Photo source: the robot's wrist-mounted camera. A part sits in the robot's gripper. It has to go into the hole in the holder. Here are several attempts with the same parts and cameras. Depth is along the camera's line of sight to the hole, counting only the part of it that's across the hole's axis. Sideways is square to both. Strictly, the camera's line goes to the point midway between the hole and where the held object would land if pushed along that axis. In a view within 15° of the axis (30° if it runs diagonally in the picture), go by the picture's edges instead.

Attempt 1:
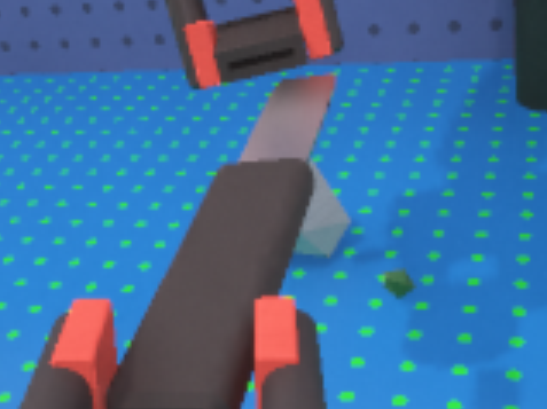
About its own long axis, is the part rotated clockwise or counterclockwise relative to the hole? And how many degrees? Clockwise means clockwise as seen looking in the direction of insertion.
clockwise, 1°

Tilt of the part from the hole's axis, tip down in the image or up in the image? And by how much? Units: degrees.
up, 12°

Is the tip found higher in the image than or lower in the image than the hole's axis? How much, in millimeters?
lower, 4.4 mm

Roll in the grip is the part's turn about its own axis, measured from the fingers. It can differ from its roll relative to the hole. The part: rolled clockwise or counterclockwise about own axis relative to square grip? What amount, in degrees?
counterclockwise, 13°

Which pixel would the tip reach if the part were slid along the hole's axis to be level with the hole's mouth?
[307, 74]

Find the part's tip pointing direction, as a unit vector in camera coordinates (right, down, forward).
[0.23, -0.58, 0.78]

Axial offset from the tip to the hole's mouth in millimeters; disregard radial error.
Unclear from nearly end-on: roughly 0 to 17 mm. A side view would help.

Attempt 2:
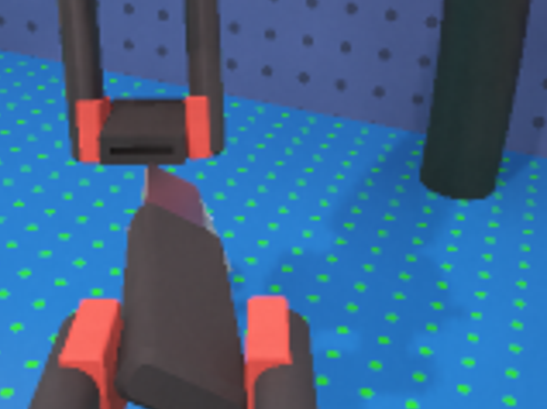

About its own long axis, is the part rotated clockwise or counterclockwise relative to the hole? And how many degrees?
clockwise, 32°

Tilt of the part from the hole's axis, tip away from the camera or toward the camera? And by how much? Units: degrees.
away, 7°

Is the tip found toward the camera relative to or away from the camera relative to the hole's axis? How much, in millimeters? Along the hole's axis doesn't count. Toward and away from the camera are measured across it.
away, 4.5 mm

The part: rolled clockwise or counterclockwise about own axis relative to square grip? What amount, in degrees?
clockwise, 31°

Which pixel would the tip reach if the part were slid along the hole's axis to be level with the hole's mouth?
[172, 174]

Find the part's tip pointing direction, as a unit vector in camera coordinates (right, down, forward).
[-0.11, -0.34, 0.93]

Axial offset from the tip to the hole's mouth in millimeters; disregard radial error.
Unclear at this size: roughly 0 to 14 mm. A closer look would help.

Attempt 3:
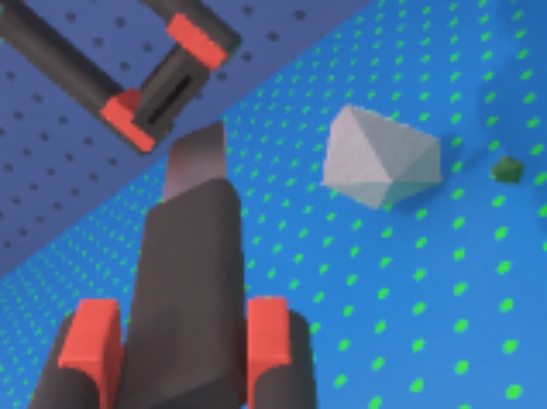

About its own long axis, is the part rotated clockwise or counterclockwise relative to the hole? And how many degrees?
clockwise, 22°

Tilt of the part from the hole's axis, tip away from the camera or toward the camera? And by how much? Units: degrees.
toward, 1°

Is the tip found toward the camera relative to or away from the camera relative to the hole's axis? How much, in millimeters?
away, 6.5 mm

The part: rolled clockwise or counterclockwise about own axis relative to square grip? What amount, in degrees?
counterclockwise, 26°

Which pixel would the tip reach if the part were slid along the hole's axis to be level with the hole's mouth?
[198, 128]

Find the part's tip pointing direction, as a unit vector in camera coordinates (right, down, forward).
[-0.04, -0.46, 0.89]

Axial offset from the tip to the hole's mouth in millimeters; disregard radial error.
Unclear at this size: roughly 0 to 15 mm. A closer look would help.

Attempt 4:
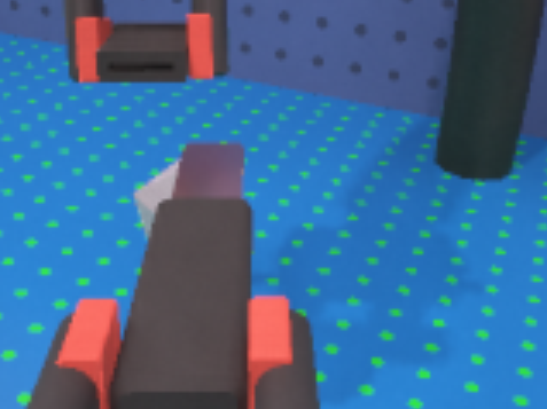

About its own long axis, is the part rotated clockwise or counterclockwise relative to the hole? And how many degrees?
0°

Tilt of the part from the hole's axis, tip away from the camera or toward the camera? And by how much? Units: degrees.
0°

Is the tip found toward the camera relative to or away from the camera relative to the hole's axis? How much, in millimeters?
away, 13.8 mm

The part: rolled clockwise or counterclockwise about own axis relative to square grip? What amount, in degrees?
0°

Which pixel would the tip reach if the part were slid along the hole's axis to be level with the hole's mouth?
[214, 143]

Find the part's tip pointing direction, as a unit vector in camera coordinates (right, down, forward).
[0.00, -0.42, 0.91]

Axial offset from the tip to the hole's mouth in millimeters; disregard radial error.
Unclear at this size: roughly 0 to 14 mm. A closer look would help.

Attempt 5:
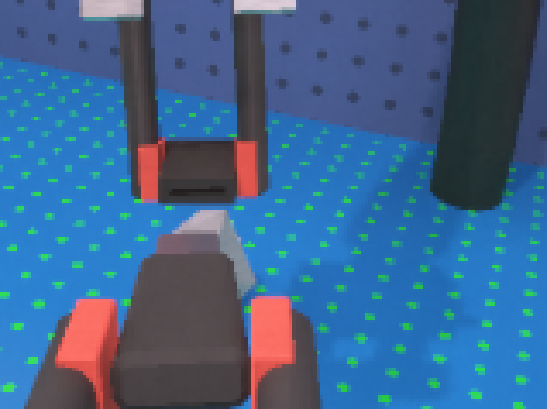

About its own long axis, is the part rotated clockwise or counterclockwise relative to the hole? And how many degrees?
0°

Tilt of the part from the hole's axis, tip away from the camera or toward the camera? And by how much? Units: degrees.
away, 16°

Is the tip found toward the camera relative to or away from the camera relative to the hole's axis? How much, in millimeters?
away, 3.4 mm

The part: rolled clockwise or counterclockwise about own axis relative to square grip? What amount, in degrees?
counterclockwise, 1°

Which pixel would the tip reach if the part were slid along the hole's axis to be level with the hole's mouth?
[194, 200]

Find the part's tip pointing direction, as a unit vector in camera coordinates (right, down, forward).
[-0.07, -0.18, 0.98]

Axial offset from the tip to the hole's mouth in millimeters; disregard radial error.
Unclear at this size: roughly 10 to 40 mm. A closer look would help.

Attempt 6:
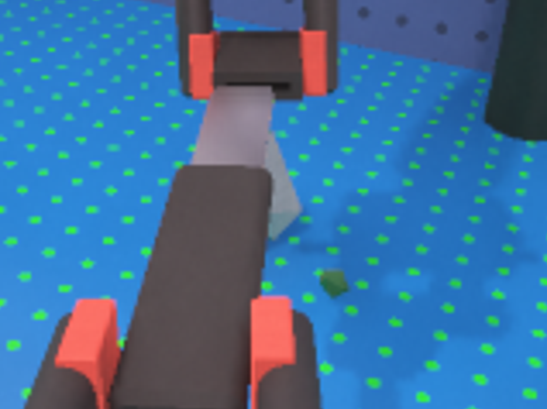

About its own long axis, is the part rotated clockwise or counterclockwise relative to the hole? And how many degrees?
0°

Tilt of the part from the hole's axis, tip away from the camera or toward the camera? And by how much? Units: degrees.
toward, 5°

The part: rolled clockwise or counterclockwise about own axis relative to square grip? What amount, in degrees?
0°

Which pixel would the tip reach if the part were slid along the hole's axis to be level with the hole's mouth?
[244, 86]

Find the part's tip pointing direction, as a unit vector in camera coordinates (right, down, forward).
[0.07, -0.56, 0.82]

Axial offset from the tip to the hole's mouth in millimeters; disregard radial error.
Unclear at this size: roughly 0 to 14 mm. A closer look would help.

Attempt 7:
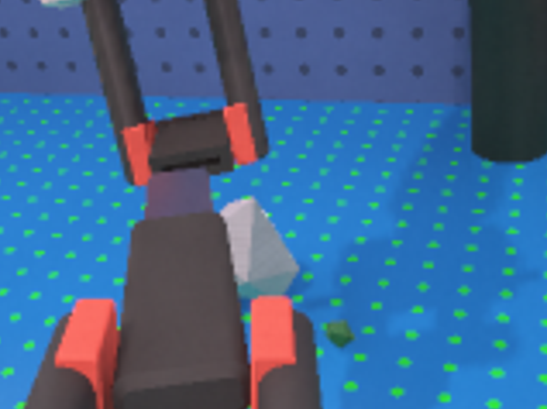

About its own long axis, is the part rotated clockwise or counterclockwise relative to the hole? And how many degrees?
clockwise, 5°

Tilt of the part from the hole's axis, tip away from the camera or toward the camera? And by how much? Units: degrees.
away, 5°

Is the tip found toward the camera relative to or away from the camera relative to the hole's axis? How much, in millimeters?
toward, 0.9 mm

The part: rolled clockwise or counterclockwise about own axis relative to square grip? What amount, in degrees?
counterclockwise, 5°

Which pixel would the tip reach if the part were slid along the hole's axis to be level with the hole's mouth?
[180, 160]

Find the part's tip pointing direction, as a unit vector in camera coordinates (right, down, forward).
[-0.10, -0.35, 0.93]

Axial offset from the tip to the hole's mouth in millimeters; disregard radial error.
Unclear at this size: roughly 0 to 23 mm. A closer look would help.

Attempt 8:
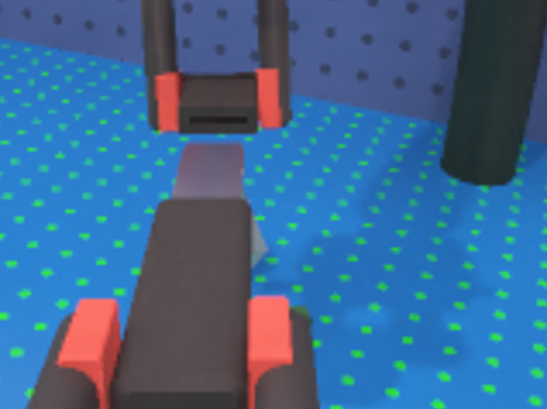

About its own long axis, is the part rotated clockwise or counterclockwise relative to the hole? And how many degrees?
0°

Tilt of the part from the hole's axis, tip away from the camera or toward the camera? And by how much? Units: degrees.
0°

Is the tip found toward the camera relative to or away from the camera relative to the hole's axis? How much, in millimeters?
0.0 mm

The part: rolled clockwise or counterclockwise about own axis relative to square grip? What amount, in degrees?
0°

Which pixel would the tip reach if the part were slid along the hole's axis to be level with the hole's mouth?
[217, 119]

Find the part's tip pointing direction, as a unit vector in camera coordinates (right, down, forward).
[0.00, -0.42, 0.91]

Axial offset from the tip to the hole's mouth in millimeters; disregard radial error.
Unclear at this size: roughly 8 to 37 mm. A closer look would help.
